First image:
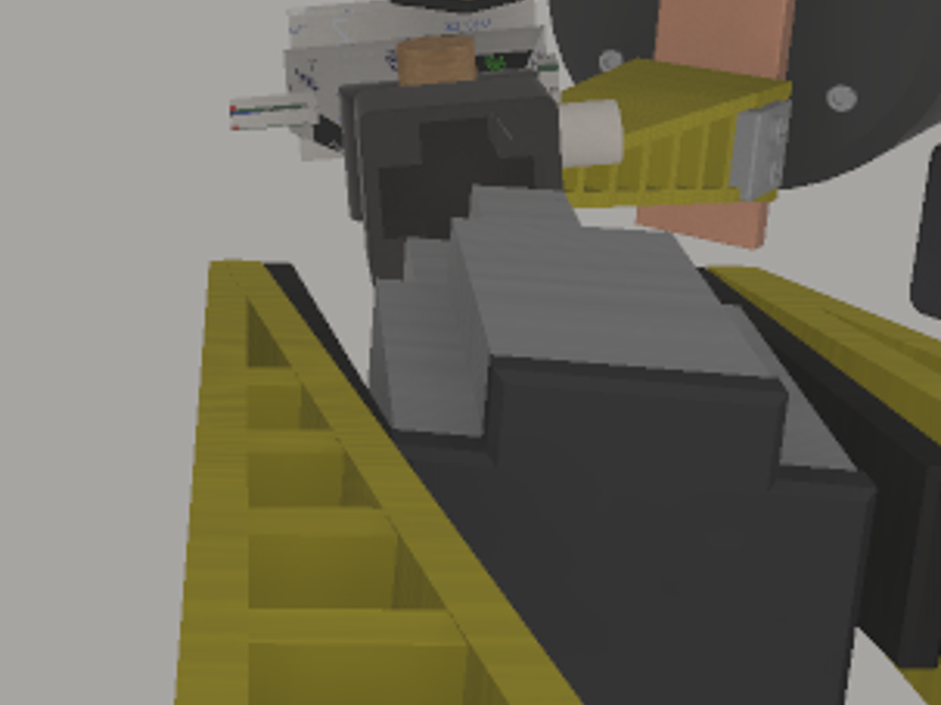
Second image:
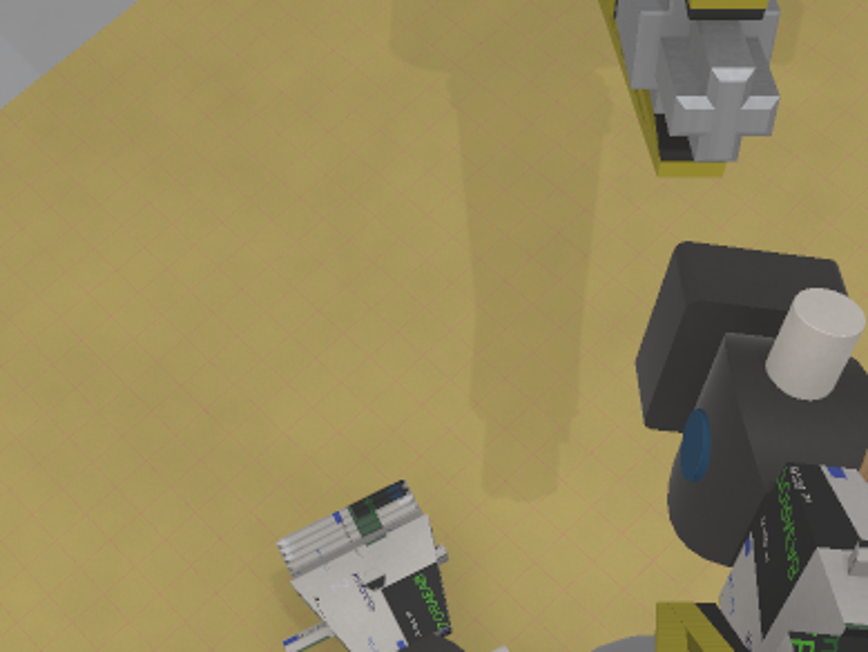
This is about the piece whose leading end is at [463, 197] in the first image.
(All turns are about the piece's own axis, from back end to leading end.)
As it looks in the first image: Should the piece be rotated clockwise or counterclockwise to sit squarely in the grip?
clockwise

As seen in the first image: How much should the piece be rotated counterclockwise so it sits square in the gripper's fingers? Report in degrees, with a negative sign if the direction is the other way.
-8
